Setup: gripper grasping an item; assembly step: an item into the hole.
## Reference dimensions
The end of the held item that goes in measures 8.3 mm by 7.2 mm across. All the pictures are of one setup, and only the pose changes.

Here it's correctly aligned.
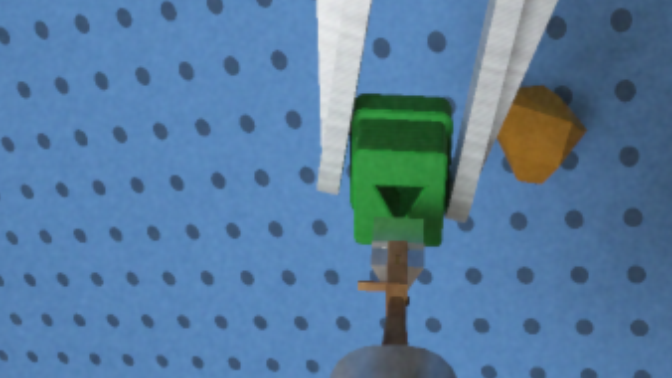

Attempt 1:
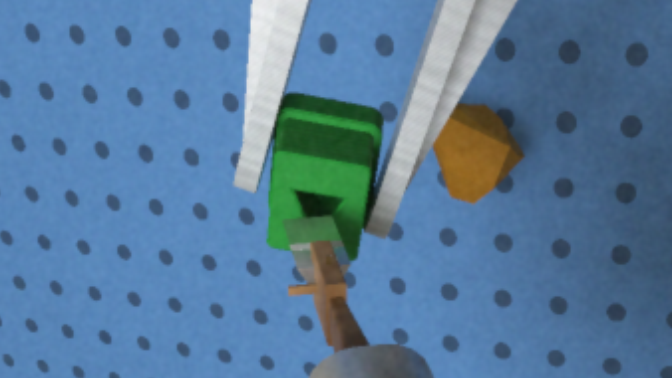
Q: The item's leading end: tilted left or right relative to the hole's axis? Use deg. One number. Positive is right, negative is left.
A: -14
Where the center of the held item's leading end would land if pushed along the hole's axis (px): [310, 215]
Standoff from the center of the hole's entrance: 5.8 mm

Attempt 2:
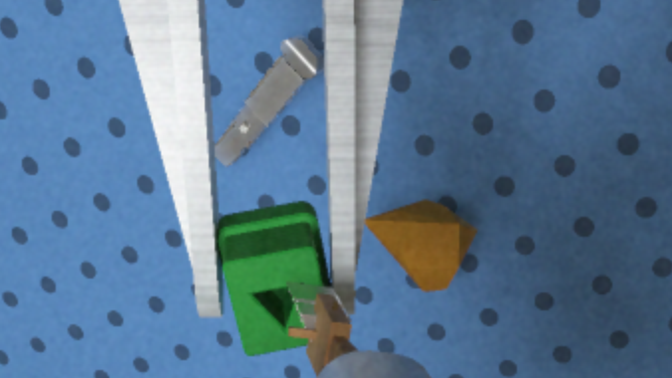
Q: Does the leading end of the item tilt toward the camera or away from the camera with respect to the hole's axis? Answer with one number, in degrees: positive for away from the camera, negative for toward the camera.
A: +1
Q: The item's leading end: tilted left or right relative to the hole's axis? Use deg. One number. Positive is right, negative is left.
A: -6
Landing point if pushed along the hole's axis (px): [306, 295]
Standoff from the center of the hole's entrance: 0.7 mm

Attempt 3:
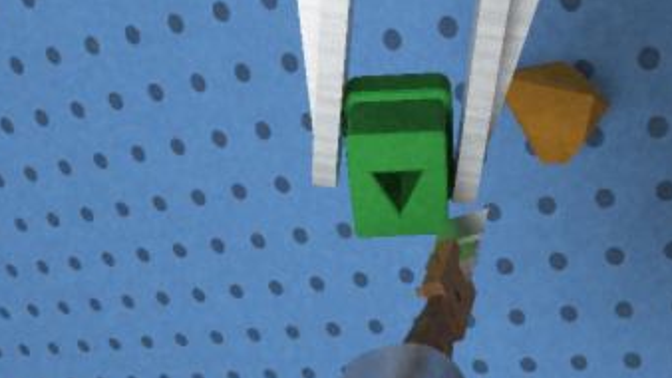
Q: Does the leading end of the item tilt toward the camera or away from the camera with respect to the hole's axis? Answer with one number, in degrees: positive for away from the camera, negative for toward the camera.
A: -1
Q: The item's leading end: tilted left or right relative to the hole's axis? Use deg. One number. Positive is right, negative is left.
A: +11
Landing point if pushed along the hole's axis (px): [470, 221]
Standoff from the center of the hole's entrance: 2.0 mm

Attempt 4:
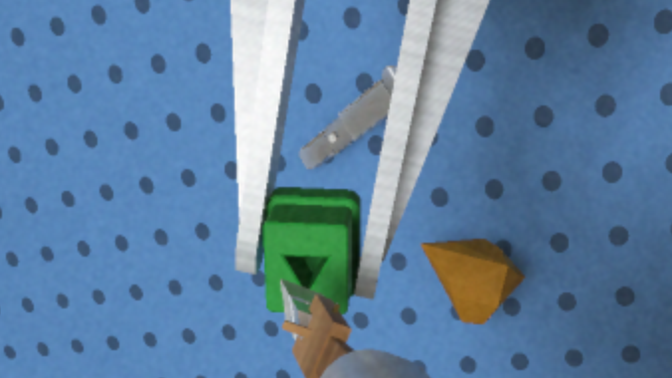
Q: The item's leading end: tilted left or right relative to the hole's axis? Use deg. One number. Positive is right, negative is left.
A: -15
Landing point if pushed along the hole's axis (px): [307, 262]
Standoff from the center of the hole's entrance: 21.6 mm

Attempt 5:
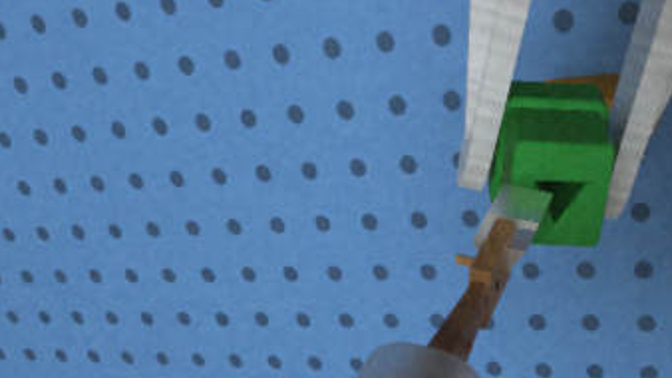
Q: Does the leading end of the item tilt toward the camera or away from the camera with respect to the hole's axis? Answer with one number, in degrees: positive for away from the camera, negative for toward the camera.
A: 0
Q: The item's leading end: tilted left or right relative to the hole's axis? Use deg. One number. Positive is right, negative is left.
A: +21
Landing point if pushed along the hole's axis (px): [525, 193]
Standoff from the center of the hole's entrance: 2.8 mm

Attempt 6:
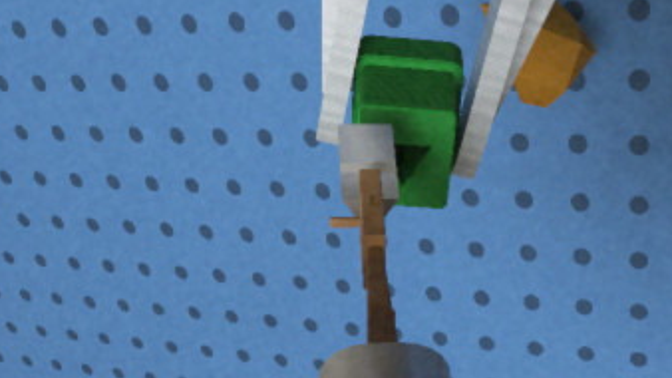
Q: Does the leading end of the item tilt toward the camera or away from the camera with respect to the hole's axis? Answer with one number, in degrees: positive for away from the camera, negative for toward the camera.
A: -10
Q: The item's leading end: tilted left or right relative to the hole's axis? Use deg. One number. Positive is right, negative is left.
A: -6
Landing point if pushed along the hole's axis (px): [366, 112]
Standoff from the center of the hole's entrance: 8.1 mm

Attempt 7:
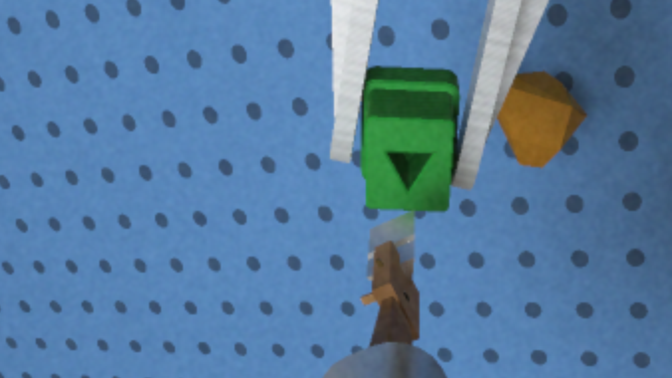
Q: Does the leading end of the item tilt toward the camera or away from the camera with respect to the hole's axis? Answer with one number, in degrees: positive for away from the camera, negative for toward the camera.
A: 0
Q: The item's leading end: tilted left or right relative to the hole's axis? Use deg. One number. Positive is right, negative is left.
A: 0
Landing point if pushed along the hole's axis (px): [400, 171]
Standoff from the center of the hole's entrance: 24.3 mm
